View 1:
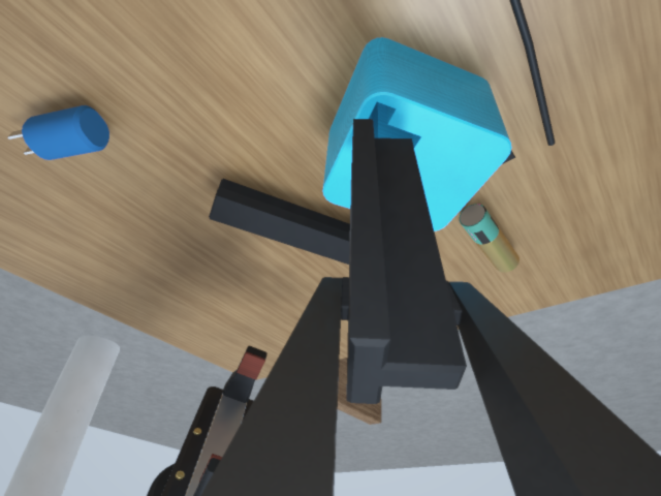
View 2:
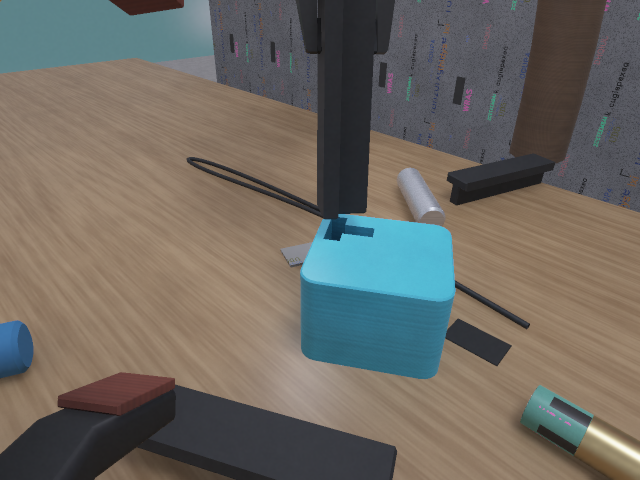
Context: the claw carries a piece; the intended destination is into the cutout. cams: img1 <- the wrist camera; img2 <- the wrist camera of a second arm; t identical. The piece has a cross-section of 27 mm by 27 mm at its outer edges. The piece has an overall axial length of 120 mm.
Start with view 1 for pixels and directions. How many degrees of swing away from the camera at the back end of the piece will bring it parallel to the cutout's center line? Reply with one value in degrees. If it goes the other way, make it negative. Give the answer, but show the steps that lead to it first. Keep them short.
If it were straight, the piece would be seen about 37° from end-on
It's seen about 27° from end-on
Its back end leans 37 - 27 = 10° toward the camera, so its tip points away from the camera
Final answer: 10

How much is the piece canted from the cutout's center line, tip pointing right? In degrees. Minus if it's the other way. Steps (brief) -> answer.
Tip at (381, 146)
50 mm back along its center line: (387, 208)
If it were straight, that would be at (383, 226)
The difference has a component of 5.2 px right
At about 2.67 px/mm, that's 5.2 / 2.67 = 1.9 mm
Its back end leans asin(1.9 / 50) = 2° that way, so its tip points left
Final answer: -2

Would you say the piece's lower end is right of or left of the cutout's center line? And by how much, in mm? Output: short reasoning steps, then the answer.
Tip at (381, 146), cutout at (390, 135)
Gap along the axis ≈ 11.4 mm
Pushed straight in, it lands at (380, 131)
Its miss has a component of 10.0 px left
Scale that way ≈ 2.09 px/mm
Offset = 10.0 / 2.09 = 4.8 mm
Final answer: 4.8 mm left

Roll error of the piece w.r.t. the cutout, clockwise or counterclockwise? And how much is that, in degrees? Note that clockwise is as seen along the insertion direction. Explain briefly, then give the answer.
Across its tip, its midline runs from (354, 145) to (407, 147)
Matched to the cutout, that would run from (356, 137) to (404, 155)
So it's rolled about 20° counterclockwise
Final answer: 20° counterclockwise

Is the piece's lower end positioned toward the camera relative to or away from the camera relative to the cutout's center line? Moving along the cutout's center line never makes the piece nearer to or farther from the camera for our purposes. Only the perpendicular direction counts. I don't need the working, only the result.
toward

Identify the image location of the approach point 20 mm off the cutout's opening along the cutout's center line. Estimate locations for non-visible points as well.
(392, 162)

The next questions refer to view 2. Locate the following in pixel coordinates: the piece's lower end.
(342, 212)

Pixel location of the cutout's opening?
(350, 229)

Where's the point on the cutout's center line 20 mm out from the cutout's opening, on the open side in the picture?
(352, 200)

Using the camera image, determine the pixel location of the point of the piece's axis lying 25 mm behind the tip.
(343, 170)

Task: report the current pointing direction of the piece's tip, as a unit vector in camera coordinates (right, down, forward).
[-0.01, 0.93, 0.36]

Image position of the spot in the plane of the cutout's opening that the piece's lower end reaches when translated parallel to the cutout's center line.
(341, 228)
